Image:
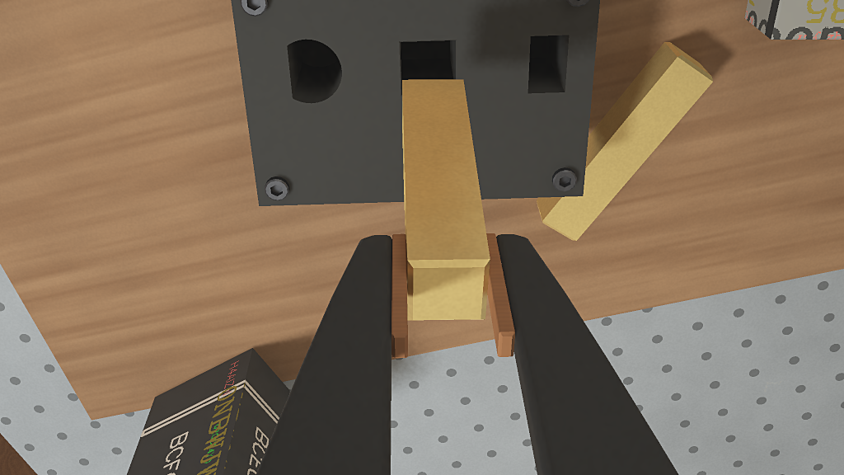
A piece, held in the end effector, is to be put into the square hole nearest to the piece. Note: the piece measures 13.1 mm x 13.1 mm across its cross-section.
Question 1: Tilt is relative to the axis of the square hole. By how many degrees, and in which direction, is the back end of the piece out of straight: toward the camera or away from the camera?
8°, away from the camera

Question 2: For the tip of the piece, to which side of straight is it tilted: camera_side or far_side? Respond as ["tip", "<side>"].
["tip", "camera_side"]

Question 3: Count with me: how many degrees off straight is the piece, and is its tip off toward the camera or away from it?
8 degrees, toward the camera.
